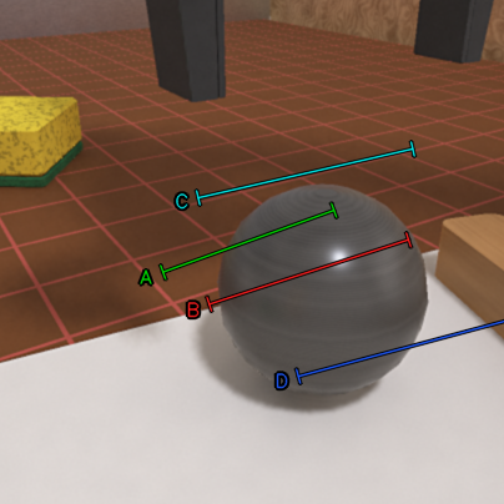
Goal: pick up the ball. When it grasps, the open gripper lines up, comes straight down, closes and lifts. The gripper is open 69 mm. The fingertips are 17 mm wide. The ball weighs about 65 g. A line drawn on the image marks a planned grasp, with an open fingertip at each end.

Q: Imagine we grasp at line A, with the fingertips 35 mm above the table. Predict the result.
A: It slips out as the fingers close.
